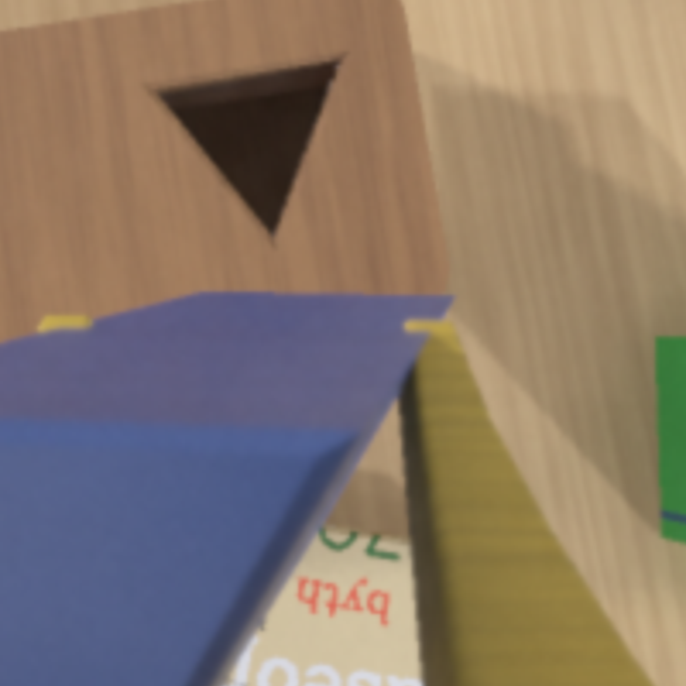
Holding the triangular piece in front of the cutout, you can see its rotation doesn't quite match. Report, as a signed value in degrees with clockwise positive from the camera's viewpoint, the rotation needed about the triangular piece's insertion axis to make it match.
-10 degrees
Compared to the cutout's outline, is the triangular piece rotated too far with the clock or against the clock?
with
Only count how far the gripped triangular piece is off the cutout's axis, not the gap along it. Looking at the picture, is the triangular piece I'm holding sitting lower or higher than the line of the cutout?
lower
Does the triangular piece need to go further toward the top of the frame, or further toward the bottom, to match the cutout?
Further toward the top
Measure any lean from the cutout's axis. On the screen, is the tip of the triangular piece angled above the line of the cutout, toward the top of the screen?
Yes
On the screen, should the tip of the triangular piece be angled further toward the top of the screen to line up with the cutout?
No
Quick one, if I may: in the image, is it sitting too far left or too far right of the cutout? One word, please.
right
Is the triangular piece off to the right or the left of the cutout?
It's off to the right.
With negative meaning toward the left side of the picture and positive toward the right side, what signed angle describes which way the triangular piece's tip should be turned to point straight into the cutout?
-10°
